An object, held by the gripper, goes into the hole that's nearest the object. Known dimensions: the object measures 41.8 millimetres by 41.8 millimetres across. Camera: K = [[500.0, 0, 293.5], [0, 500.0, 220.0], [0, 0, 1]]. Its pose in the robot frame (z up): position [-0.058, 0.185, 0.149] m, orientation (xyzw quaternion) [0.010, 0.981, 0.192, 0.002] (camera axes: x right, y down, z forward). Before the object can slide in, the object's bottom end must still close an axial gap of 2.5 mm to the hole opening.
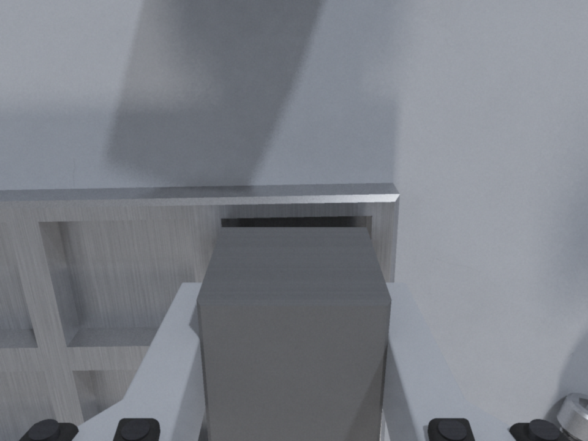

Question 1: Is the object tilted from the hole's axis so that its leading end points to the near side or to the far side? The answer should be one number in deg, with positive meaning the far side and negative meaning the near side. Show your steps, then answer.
Leading end at (293, 288)
30 mm back along its center line: (293, 349)
If it were straight, that would be at (293, 349)
The difference has a component of 0.0 px to the far side
At about 3.32 px/mm, that's 0.0 / 3.32 = 0.0 mm
Its tail end leans asin(0.0 / 30) = 0° that way
Answer: 0

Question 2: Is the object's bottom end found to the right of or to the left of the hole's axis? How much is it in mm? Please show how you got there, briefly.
Leading end at (293, 288), hole at (297, 283)
Gap along the axis ≈ 2.5 mm
Pushed straight in, it lands at (293, 284)
Its miss has a component of 3.7 px left
Scale that way ≈ 3.22 px/mm
Offset = 3.7 / 3.22 = 1.1 mm
Answer: left, 1.1 mm

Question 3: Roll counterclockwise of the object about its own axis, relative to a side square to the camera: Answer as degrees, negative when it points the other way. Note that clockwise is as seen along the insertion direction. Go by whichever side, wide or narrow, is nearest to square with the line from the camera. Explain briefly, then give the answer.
Across its leading end, its midline runs from (228, 288) to (359, 288)
Square to the camera, that would run from (228, 288) to (359, 288)
So it's rolled about 0°
Answer: 0

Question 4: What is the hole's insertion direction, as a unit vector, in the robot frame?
[0.00, 0.00, -1.00]

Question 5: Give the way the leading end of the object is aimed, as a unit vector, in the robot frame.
[0.00, 0.00, -1.00]

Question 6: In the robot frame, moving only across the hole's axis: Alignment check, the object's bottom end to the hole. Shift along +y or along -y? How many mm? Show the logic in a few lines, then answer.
Move right ≈ 1.2 mm, along [-1.00, 0.01, 0.00]
Move to the far side ≈ -0.4 mm, along [0.01, 1.00, 0.00]
y: 1.2 × 0.01 + -0.4 × 1.0 = -0.4 mm
Answer: -y, 0.4 mm

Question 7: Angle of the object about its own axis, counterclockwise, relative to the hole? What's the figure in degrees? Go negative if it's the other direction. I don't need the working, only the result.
-1

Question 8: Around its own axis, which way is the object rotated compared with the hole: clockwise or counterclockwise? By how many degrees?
clockwise, 1°

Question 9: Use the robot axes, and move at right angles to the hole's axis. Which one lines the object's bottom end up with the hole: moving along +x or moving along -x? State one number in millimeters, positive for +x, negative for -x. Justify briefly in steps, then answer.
Move right ≈ 1.2 mm, along [-1.00, 0.01, 0.00]
Move to the far side ≈ -0.4 mm, along [0.01, 1.00, 0.00]
x: 1.2 × -1.0 + -0.4 × 0.01 = -1.2 mm
Answer: -1.2

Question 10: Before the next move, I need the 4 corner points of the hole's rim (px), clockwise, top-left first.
(220, 218), (372, 215), (366, 342), (230, 344)

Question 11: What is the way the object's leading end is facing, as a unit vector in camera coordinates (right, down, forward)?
[0.00, -0.38, 0.93]

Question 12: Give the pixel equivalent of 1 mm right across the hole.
3.2

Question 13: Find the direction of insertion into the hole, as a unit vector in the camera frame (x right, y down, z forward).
[0.00, -0.38, 0.93]

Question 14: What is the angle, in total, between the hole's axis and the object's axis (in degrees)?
0°
